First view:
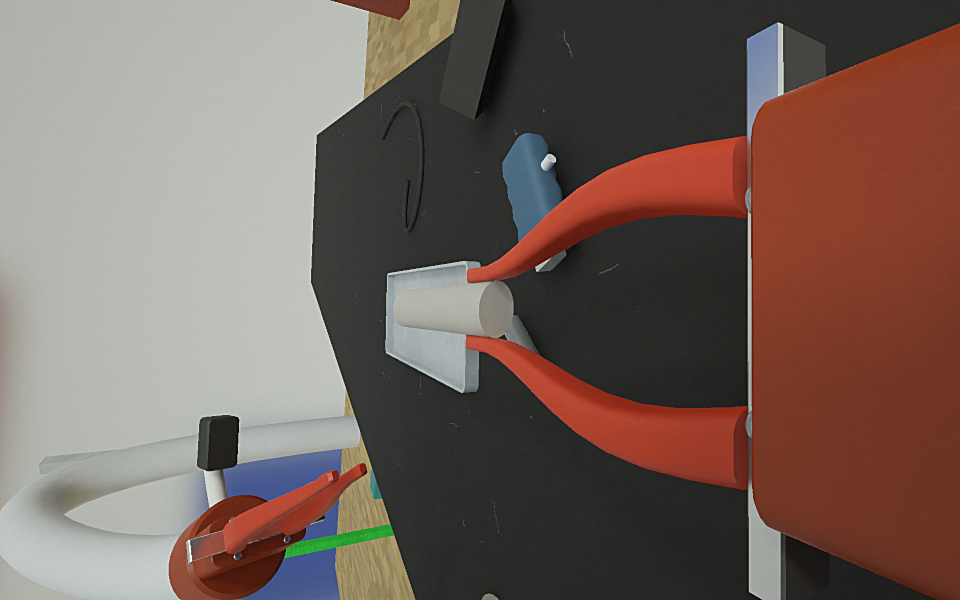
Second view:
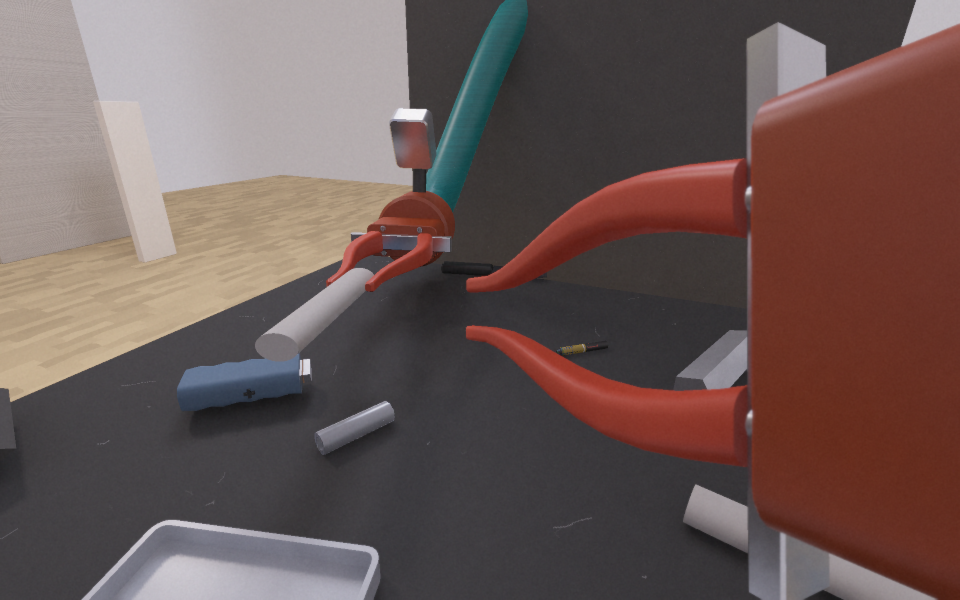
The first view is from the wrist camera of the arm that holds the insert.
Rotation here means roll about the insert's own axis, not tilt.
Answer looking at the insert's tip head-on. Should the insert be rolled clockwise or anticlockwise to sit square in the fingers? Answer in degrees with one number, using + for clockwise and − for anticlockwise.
+4

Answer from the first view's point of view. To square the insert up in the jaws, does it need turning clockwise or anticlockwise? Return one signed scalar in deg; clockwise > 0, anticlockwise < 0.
-4

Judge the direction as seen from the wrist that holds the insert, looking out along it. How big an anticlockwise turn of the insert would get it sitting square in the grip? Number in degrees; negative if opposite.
+4

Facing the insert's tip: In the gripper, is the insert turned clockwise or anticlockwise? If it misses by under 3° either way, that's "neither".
Anticlockwise
